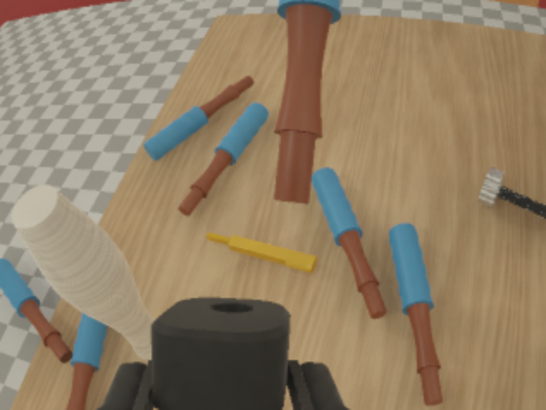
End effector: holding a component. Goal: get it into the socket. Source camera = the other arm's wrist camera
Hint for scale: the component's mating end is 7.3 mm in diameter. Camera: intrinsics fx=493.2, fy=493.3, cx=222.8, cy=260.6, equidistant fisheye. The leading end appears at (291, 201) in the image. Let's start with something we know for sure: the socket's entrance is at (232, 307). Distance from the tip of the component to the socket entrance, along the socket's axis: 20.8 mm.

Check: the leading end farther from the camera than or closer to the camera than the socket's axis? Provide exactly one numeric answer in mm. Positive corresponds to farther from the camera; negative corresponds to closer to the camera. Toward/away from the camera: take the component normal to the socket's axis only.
7

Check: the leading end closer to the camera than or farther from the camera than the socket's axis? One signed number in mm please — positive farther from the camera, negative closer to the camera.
7

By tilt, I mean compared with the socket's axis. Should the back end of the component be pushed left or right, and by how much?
Left, 4.9°

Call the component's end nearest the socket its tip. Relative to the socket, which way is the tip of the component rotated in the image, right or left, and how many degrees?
Left, 4.9 degrees
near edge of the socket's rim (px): (231, 312)
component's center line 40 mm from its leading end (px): (308, 18)
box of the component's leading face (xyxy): [273, 199, 308, 203]
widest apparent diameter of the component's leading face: 36 px
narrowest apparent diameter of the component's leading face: 1 px
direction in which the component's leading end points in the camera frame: [-0.11, 0.99, 0.10]
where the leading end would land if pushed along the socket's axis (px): (287, 301)
